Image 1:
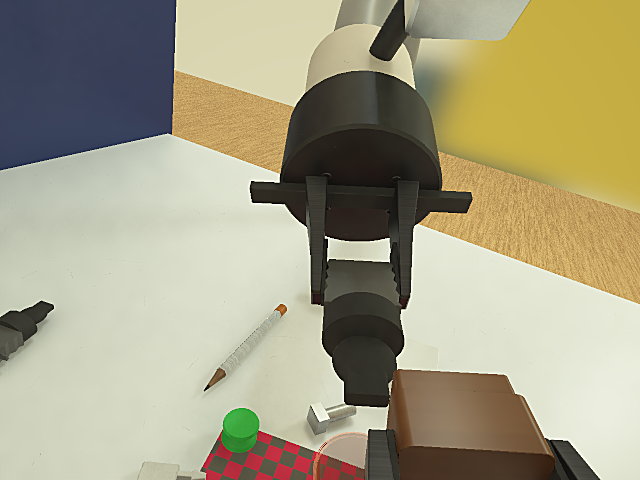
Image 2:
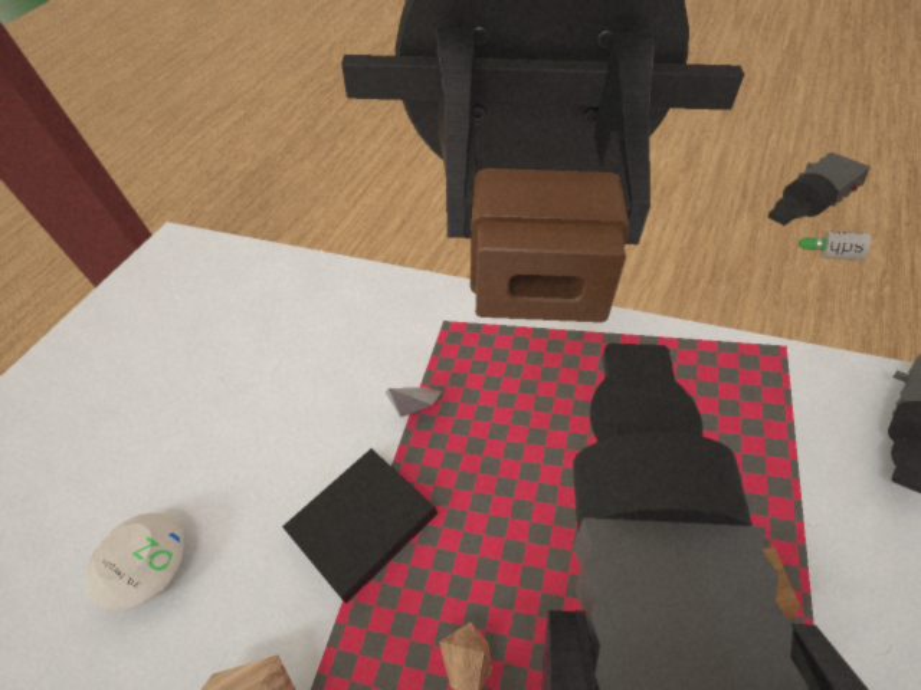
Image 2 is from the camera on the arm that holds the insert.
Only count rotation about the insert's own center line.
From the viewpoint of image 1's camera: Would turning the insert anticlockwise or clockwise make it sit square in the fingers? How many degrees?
0°
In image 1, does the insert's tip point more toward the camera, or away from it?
Toward
